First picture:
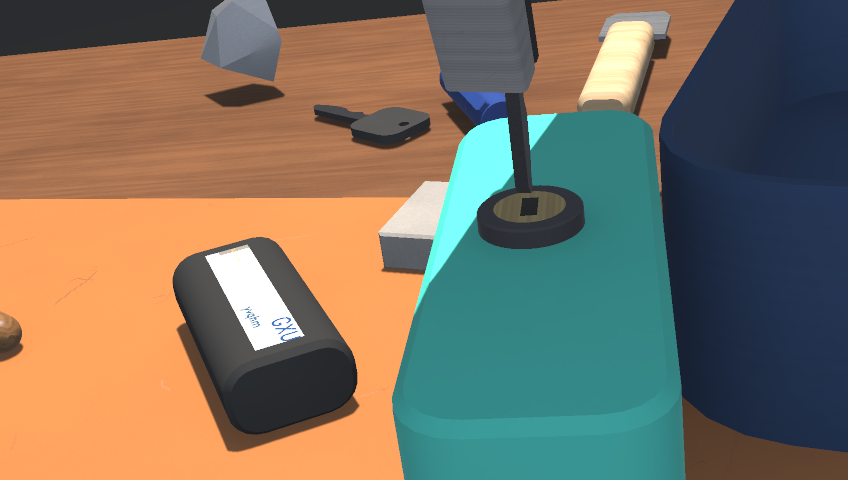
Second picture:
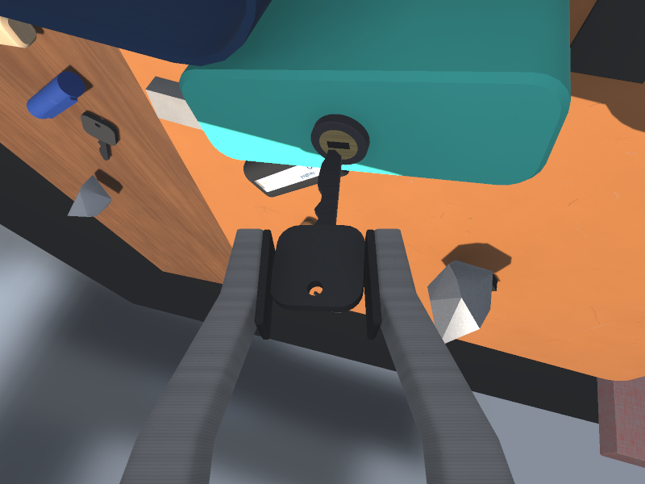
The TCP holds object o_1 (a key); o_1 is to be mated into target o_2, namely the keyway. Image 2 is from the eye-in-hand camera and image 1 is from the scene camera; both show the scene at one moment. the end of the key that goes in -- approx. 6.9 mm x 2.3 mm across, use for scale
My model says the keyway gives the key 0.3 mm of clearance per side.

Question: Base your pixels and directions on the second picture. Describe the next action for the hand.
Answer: Tilt the key's rear end 10° to the left and 6° away from the viewer, pivoting on its tip. Roll it 4° anticlockwise, as seen from its rear end. Shift the key 1.2 mm to the right and 1.2 mm toward the viewer. Then guide it straight in.
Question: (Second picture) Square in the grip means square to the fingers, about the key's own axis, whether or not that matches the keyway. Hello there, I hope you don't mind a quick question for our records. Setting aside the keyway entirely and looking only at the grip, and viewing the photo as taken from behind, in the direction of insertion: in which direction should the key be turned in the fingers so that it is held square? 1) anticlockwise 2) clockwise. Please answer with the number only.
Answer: 2
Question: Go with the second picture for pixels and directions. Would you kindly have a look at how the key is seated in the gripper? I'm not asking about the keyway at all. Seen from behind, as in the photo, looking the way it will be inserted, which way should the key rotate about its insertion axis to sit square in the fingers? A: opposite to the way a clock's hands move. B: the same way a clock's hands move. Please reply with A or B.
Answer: B
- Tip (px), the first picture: [525, 189]
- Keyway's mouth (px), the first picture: [529, 206]
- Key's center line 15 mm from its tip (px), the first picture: [517, 118]
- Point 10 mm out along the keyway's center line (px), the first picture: [524, 154]
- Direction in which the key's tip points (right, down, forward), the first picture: [0.13, 0.78, 0.61]
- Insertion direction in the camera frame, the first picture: [0.13, 0.89, 0.43]
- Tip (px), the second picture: [331, 152]
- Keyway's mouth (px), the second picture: [338, 145]
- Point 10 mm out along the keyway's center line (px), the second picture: [329, 168]
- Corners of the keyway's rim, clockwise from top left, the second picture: [326, 141], [348, 142], [350, 149], [328, 147]
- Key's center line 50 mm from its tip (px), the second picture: [315, 294]
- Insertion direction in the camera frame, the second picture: [0.29, -0.84, 0.45]
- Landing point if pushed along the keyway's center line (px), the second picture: [334, 146]
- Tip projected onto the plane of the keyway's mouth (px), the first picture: [526, 203]
